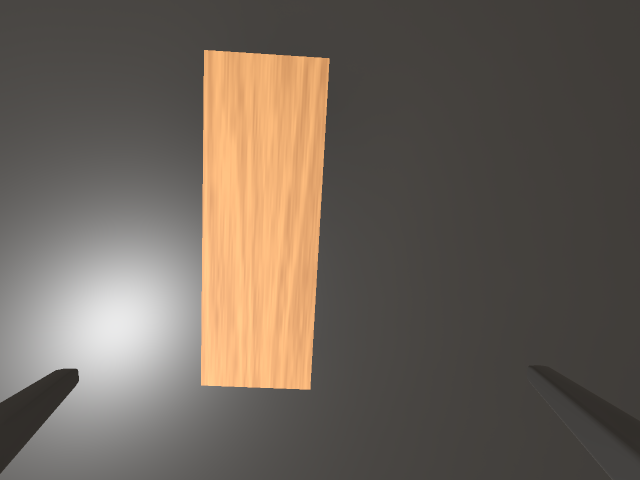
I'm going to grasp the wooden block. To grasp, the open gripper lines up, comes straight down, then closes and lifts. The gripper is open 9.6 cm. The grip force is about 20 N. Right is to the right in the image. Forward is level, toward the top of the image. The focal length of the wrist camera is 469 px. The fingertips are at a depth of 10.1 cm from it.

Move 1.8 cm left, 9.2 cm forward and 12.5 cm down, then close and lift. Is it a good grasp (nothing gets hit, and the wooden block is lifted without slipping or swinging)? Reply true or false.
false
